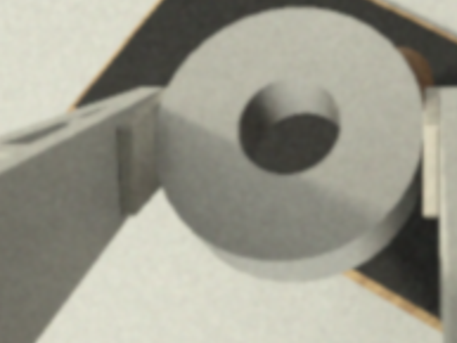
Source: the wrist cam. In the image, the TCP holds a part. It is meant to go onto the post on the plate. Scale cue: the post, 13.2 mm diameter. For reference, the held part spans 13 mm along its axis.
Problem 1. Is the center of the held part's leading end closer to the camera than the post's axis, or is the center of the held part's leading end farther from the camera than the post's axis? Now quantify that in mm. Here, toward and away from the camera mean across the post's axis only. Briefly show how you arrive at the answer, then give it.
Leading end at x=302, y=156, post at x=394, y=75
Gap along the axis ≈ 3.9 mm
Pushed straight on, it lands at x=305, y=164
Its miss has a component of 66.3 px closer to the camera
Scale that way ≈ 5.52 px/mm
Offset = 66.3 / 5.52 = 12.0 mm
Answer: closer, 12.0 mm

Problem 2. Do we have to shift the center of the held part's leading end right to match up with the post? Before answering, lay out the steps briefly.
Leading end at x=302, y=156, post at x=394, y=75
Gap along the axis ≈ 3.9 mm
Pushed straight on, it lands at x=305, y=164
Its miss has a component of 106.3 px left
Scale that way ≈ 6.0 px/mm
Offset = 106.3 / 6.0 = 17.7 mm
Answer: yes

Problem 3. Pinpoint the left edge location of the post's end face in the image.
x=368, y=81

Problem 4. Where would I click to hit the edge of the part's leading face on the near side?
x=325, y=278

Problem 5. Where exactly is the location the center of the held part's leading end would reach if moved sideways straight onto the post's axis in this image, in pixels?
x=393, y=65
